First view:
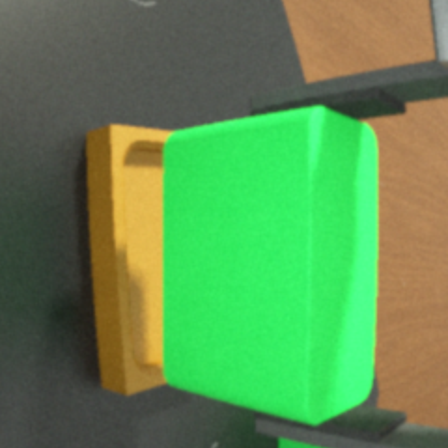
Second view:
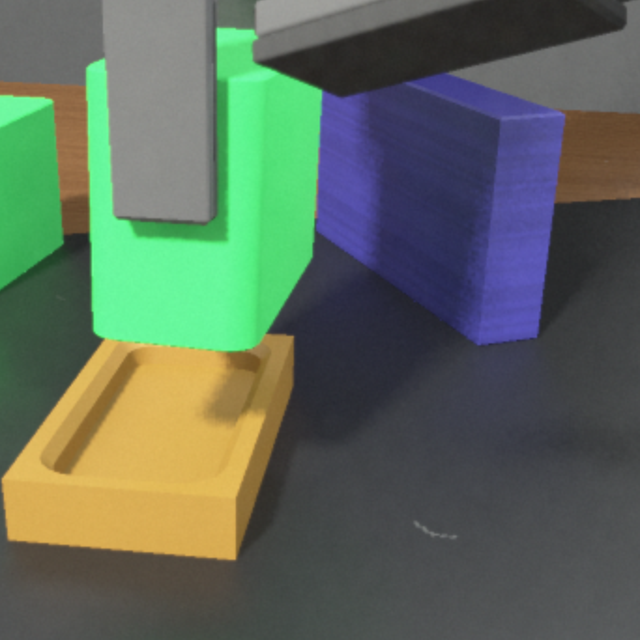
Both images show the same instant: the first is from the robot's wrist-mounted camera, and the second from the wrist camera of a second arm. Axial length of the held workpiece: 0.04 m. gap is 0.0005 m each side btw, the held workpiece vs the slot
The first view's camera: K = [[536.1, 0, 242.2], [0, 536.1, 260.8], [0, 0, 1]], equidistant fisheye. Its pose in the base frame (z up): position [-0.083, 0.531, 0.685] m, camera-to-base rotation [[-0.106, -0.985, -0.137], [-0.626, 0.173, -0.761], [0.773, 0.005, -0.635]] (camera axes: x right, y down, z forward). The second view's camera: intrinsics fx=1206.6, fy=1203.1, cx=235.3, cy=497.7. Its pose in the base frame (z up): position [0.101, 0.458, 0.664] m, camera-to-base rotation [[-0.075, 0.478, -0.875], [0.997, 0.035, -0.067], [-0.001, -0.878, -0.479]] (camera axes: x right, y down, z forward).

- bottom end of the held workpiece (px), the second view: (213, 290)

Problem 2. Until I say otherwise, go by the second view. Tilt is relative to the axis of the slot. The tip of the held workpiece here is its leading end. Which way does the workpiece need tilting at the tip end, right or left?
Right

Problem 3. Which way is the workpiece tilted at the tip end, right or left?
Left
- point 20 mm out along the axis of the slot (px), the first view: (223, 256)
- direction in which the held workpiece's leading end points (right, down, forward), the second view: [-0.03, 0.89, 0.46]
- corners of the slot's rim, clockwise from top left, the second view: (133, 335), (265, 343), (208, 480), (43, 467)
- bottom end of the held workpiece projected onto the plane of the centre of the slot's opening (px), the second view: (214, 401)
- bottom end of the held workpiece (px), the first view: (202, 259)
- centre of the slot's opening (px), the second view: (166, 398)
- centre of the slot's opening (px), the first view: (170, 256)
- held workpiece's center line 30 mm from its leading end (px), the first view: (306, 264)
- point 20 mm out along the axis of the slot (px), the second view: (163, 294)

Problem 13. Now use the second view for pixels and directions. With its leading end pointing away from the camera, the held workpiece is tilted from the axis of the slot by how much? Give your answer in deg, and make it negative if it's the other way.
-1

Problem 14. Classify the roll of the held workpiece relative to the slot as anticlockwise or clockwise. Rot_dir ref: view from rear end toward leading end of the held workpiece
clockwise
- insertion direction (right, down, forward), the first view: [-0.77, -0.01, 0.63]
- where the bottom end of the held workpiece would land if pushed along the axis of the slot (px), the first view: (145, 259)
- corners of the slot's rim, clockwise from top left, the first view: (127, 145), (199, 152), (209, 352), (140, 372)

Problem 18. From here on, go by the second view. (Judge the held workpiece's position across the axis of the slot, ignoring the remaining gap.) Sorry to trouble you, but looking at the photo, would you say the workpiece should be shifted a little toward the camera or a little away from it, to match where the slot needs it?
away

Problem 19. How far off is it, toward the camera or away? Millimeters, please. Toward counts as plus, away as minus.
+2 mm
